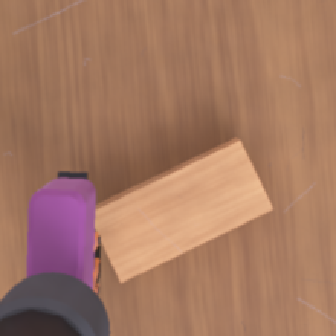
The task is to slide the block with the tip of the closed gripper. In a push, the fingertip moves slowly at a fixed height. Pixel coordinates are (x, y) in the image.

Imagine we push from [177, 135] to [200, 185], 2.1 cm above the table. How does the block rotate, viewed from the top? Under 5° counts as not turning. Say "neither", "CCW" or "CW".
CW
